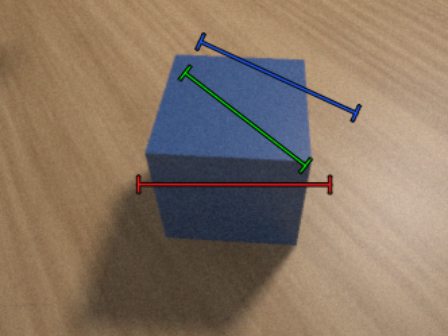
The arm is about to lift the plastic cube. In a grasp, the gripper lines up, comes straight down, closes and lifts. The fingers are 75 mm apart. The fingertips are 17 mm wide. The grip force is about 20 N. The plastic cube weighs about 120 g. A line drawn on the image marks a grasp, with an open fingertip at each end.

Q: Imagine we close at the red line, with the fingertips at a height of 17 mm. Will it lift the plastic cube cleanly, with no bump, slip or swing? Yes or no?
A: Yes
